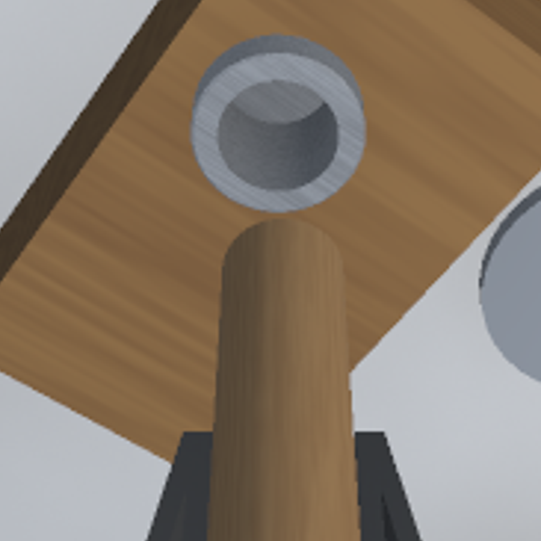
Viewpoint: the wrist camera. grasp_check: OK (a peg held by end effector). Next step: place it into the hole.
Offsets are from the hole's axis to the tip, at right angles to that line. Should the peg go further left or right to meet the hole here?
left
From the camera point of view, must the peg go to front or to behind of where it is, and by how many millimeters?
To behind, 2 mm
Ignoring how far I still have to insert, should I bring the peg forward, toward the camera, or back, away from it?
I should bring it back.
